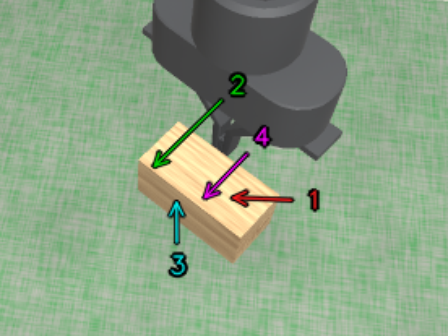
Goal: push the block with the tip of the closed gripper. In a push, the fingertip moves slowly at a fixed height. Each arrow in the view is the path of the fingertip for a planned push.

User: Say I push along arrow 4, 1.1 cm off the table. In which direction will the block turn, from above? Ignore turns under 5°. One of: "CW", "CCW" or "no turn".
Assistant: no turn
